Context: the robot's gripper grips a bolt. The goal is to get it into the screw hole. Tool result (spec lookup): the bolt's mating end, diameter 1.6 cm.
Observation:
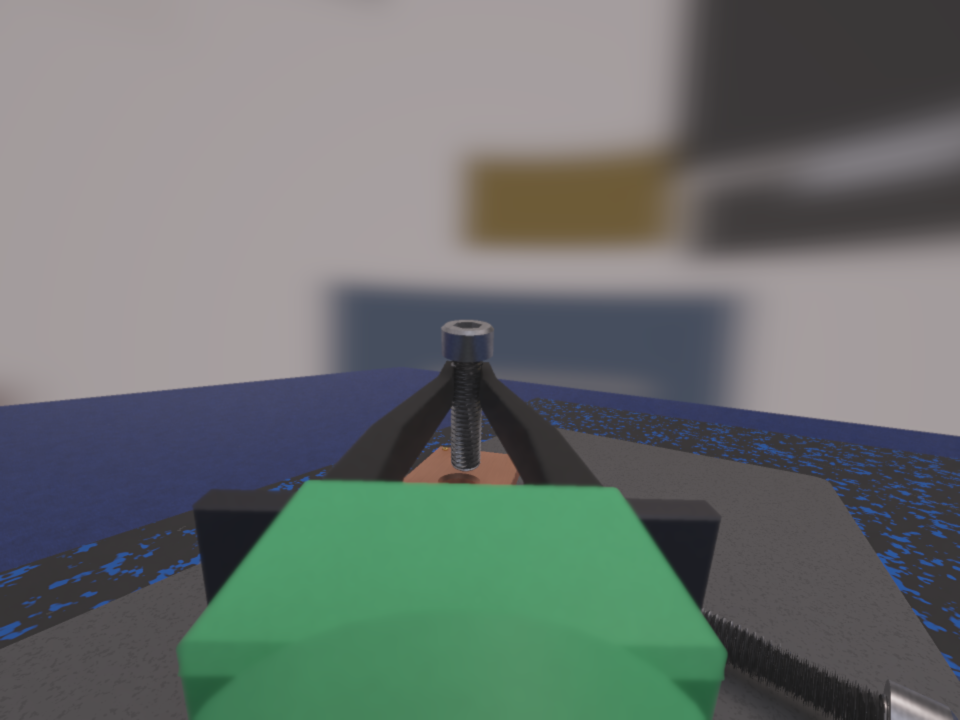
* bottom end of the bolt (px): x=465, y=463
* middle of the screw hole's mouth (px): x=459, y=481
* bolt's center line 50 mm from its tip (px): x=467, y=375
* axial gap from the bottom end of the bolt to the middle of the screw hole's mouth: 5 mm
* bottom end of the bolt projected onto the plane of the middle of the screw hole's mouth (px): x=465, y=473
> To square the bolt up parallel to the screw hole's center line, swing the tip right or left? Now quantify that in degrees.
left, 1.0°
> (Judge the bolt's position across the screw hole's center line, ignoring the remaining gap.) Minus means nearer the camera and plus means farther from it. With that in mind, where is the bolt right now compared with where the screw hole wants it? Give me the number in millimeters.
+11 mm
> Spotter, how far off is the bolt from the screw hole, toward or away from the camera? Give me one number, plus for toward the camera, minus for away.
-11 mm
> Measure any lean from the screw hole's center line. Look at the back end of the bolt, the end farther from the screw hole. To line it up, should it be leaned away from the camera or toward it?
Away
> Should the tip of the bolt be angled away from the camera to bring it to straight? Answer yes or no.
no
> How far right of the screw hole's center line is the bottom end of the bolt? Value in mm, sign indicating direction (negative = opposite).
3
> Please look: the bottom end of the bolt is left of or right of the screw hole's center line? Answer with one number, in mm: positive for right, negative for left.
3
